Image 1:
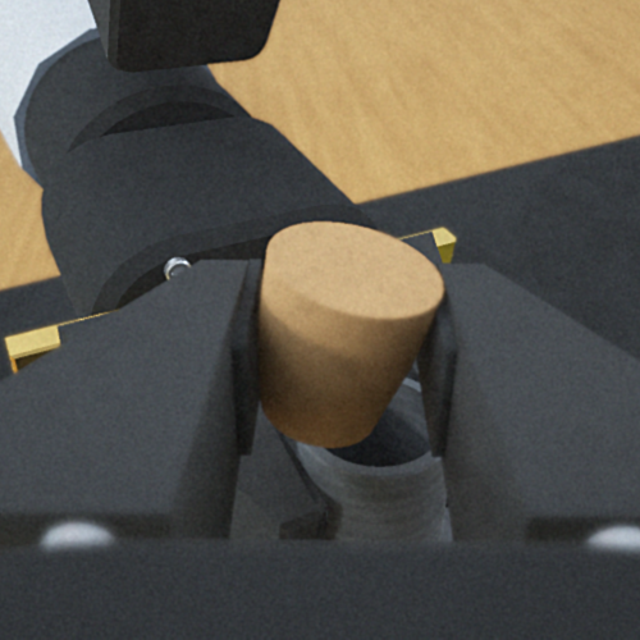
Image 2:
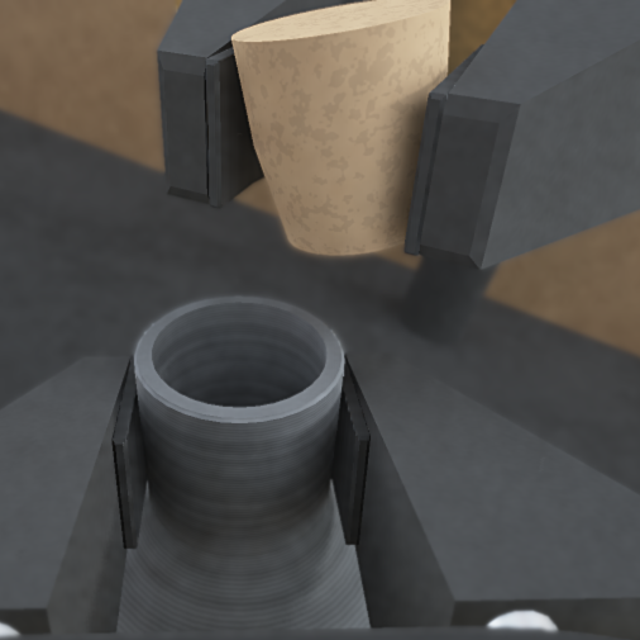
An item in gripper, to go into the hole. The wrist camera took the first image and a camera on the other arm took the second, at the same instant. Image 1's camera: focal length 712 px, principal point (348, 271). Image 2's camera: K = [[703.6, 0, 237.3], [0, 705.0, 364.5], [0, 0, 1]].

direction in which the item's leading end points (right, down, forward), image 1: [-0.22, 0.84, 0.49]
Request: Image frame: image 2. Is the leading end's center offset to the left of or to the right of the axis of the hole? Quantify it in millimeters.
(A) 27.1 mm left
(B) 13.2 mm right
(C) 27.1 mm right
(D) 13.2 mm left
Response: B
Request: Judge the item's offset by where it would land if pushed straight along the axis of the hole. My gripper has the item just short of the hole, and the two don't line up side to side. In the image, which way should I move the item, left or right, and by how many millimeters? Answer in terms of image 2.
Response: Left, 13.2 mm
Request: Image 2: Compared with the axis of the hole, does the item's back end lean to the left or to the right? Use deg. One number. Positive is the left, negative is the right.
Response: 10.1
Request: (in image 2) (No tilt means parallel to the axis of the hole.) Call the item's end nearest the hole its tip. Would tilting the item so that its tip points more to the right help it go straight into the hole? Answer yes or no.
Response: no
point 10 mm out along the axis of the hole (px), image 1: (378, 370)
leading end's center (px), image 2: (355, 226)
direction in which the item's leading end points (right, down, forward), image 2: [0.17, 0.84, 0.51]
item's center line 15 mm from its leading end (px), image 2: (344, 96)
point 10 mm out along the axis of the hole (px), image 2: (239, 279)
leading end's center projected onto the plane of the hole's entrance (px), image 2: (345, 319)
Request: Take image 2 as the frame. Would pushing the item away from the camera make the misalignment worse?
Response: Yes
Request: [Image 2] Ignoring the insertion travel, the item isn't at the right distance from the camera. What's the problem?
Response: It's too far from the camera.
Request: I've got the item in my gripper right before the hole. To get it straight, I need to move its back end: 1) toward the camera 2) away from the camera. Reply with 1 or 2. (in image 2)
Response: 1
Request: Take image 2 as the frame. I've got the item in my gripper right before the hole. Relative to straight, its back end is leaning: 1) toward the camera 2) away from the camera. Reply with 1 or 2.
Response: 2
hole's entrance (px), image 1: (375, 419)
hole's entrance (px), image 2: (239, 349)
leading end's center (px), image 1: (319, 404)
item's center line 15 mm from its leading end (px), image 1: (342, 316)
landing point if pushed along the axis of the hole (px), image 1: (318, 474)
